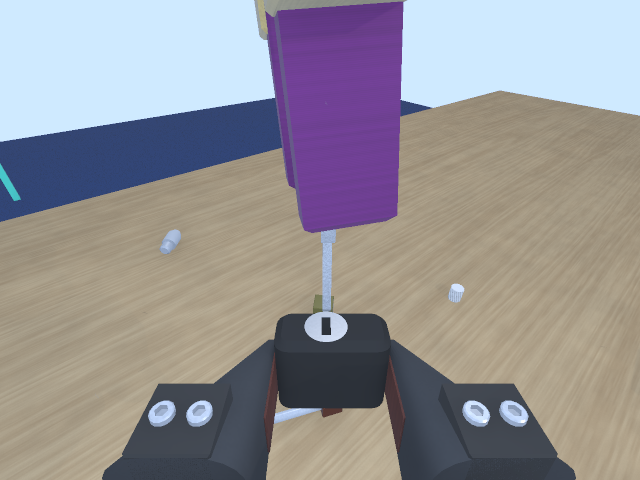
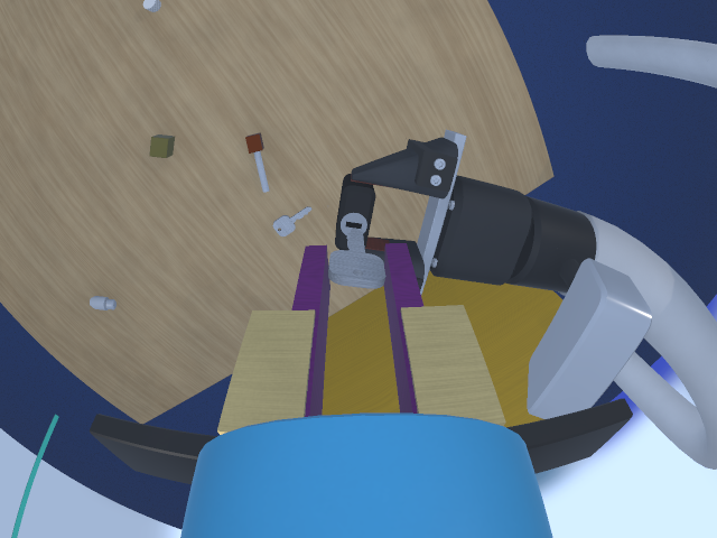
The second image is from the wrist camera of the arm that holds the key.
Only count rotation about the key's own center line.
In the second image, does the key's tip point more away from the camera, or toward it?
Away

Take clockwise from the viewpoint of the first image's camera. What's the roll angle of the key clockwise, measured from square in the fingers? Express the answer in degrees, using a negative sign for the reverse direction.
11

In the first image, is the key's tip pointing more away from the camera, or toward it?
Away

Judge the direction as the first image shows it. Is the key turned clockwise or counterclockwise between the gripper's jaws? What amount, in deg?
Clockwise, 11 degrees
